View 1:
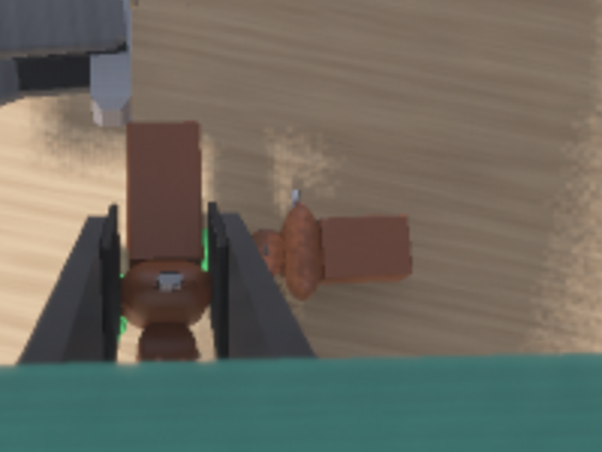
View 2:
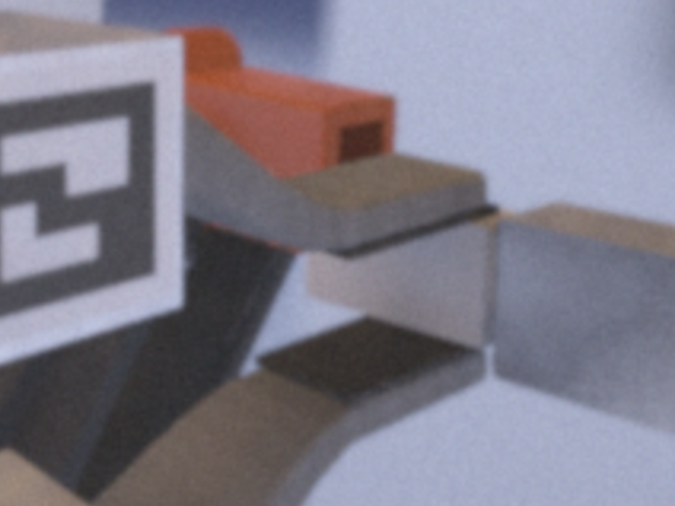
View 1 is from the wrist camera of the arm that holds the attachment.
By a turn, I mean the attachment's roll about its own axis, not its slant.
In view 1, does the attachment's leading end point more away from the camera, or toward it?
Away

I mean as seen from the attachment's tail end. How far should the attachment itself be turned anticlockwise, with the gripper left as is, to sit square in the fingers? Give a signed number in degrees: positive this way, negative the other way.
+3
